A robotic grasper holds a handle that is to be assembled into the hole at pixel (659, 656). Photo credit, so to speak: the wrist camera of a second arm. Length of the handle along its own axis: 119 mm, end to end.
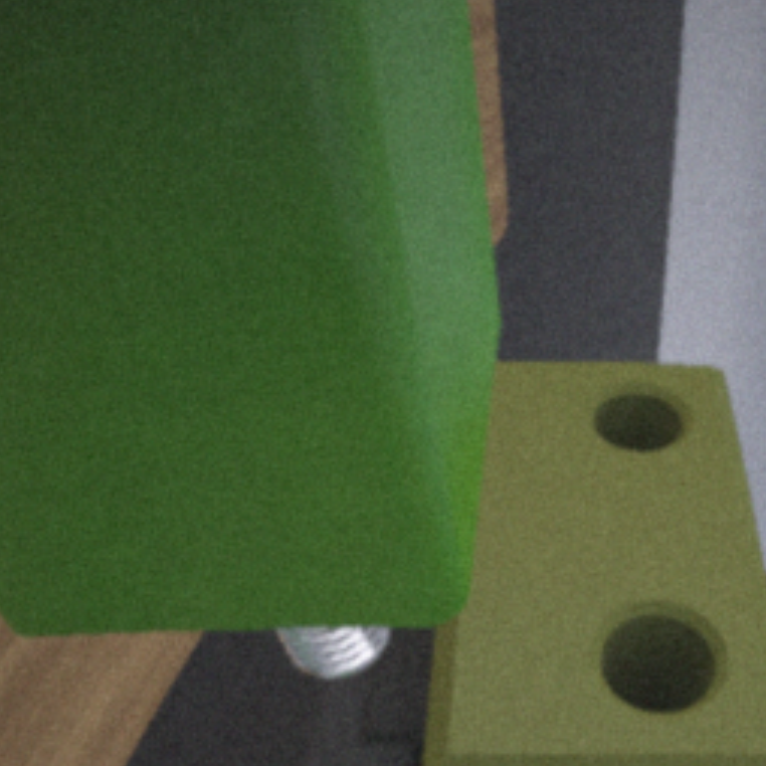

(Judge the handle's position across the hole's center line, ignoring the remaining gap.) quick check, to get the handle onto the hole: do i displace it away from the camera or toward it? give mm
toward the camera, 3.8 mm
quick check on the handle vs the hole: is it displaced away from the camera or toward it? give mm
away from the camera, 3.8 mm
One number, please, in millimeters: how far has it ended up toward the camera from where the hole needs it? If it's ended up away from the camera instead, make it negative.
-3.8 mm
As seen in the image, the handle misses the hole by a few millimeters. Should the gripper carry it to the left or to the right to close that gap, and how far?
To the right, 23.6 mm
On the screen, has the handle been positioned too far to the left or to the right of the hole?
It has been positioned too far to the left.
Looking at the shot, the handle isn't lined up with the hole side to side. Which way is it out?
Left
